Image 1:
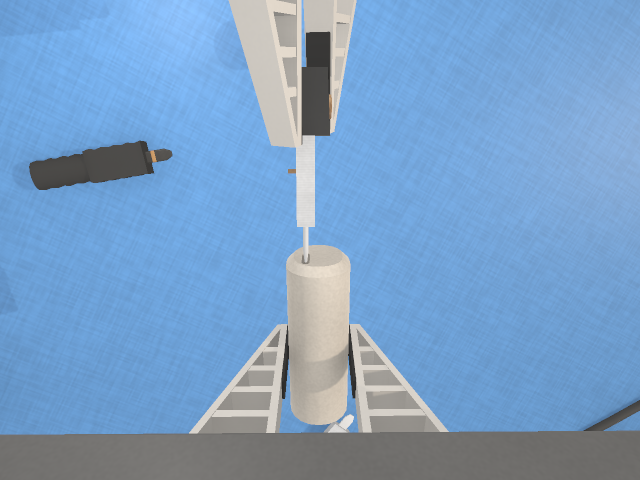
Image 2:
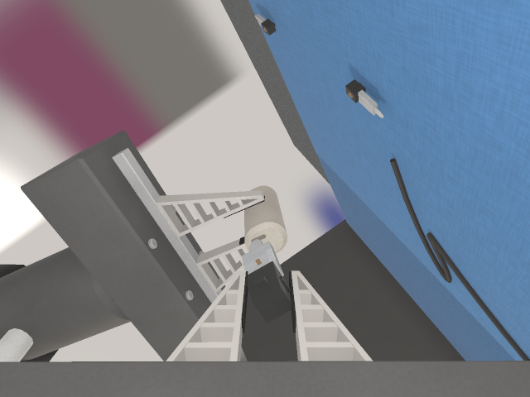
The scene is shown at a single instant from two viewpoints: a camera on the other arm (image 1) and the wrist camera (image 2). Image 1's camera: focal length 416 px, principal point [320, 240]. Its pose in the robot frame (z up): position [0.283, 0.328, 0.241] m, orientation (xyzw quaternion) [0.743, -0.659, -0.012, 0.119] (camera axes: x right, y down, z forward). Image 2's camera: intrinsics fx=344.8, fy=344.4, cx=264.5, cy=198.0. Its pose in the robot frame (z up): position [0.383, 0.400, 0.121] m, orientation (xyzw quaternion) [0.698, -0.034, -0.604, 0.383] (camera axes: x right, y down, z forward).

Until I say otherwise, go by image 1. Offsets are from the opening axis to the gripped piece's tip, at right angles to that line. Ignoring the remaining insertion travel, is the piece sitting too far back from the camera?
No.
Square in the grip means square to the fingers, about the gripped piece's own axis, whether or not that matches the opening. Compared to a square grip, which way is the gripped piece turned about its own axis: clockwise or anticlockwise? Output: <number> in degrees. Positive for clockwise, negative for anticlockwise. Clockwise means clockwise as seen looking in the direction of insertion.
-28
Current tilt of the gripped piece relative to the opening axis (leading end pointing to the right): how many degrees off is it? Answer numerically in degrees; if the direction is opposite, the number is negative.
0
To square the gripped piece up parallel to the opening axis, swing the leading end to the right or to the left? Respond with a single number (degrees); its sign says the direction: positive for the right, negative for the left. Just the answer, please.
0
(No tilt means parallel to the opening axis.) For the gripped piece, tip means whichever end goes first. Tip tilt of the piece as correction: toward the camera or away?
As correction, the tip should be tilted 6° away from the camera.
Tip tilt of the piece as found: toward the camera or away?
As found, the tip is tilted 6° toward the camera.
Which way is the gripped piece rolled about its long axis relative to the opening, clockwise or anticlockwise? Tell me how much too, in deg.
2 degrees anticlockwise
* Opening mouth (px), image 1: [305, 258]
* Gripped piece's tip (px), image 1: [305, 260]
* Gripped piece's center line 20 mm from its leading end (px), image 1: [305, 180]
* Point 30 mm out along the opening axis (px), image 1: [304, 139]
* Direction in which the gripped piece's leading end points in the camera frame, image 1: [0.00, 0.97, 0.23]
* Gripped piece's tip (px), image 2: [254, 241]
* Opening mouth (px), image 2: [258, 238]
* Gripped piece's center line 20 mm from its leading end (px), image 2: [261, 264]
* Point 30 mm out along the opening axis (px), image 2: [262, 280]
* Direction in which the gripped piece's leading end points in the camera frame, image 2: [-0.16, -0.34, 0.93]
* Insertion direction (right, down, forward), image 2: [-0.06, -0.38, 0.92]
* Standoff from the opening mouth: 0.3 mm
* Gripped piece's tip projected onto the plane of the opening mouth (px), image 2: [254, 240]
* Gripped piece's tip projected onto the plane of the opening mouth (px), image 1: [305, 261]
